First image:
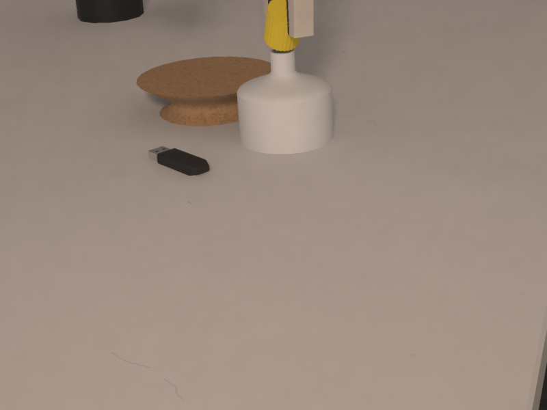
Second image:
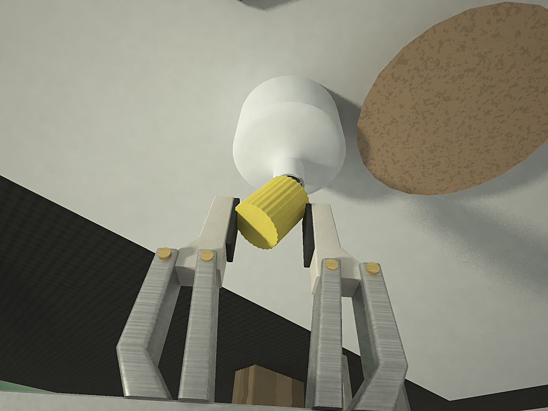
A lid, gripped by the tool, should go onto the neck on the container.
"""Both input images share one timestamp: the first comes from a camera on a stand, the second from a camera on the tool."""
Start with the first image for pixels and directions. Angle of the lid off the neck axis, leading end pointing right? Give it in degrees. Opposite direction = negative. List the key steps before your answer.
Leading end at [281, 38]
20 mm back along its center line: [285, 15]
If it were straight, that would be at [280, 7]
The difference has a component of 4.5 px right
At about 1.58 px/mm, that's 4.5 / 1.58 = 2.8 mm
Its rear end leans asin(2.8 / 20) = 8° that way, so its leading end points left
Final answer: -8

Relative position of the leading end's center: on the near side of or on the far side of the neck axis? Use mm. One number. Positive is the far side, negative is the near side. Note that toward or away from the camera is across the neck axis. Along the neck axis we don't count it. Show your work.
The first image: leading end at [281, 38], neck at [282, 50]
The second image: leading end at [288, 197], neck at [288, 186]
Let g be the gap along the axis, d the offset away from the first image's camera, and s the offset to the right in the first image
s ≈ 0.1 mm
In the first image it looks 8.1 mm out along the axis: 0.97 g + 0.25 d = 8.1
In the second image it looks -0.3 mm across the axis (right is positive): 0.89 d - 0.45 s = -0.3
Solving: g = 8.4 mm, d = -0.3 mm
Final answer: -0.3

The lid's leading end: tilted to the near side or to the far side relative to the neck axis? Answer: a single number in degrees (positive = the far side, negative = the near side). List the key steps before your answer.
If it were straight, the lid would be seen about 76° from end-on
It's seen about 44° from end-on
Its rear end leans 76 - 44 = 32° to the near side, so its leading end points to the far side
Final answer: 32
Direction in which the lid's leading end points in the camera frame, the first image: [-0.10, 0.57, 0.82]
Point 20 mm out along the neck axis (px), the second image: [288, 214]
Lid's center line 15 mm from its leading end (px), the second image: [269, 213]
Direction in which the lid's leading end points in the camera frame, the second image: [0.57, -0.50, 0.65]
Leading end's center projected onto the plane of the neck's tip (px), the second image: [288, 186]
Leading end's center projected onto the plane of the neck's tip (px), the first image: [282, 50]

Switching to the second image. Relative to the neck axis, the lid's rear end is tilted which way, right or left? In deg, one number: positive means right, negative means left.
-32

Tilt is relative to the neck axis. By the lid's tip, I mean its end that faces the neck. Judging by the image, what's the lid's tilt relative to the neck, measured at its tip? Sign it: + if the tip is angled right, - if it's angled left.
32°
